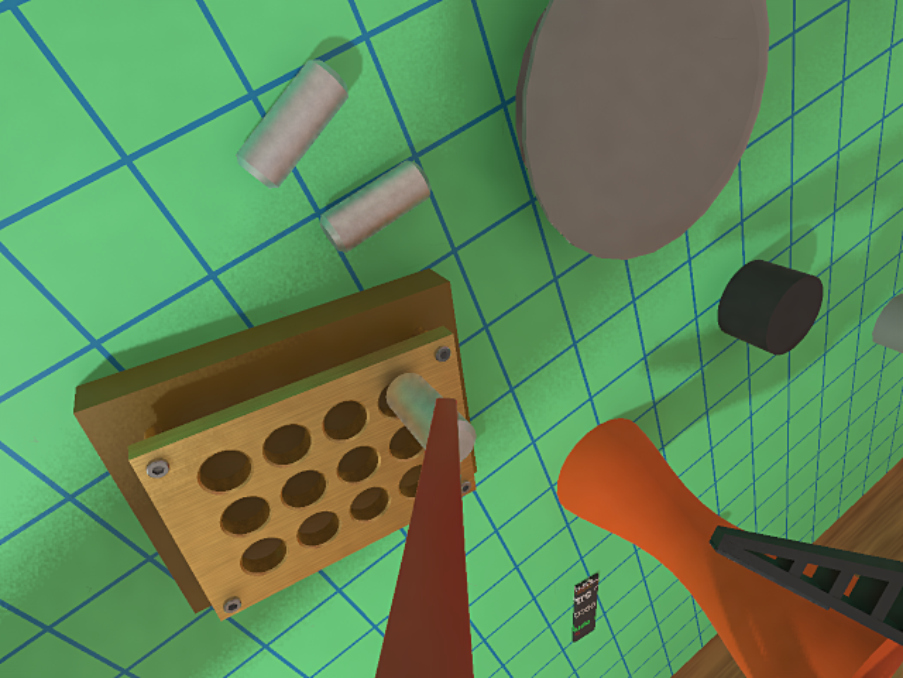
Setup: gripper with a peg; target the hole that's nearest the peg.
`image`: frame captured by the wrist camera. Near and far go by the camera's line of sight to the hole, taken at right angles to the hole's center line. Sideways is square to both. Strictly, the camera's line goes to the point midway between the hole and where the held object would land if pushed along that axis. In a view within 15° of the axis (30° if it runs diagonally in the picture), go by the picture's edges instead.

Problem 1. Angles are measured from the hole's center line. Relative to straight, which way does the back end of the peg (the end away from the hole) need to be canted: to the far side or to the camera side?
Far side

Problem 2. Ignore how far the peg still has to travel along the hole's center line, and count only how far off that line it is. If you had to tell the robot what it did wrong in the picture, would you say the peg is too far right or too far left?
I'd say it's too far right.

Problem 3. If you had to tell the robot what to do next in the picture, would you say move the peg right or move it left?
I'd say move it left.

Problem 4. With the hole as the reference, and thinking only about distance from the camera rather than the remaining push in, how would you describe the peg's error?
Closer to the camera than the target
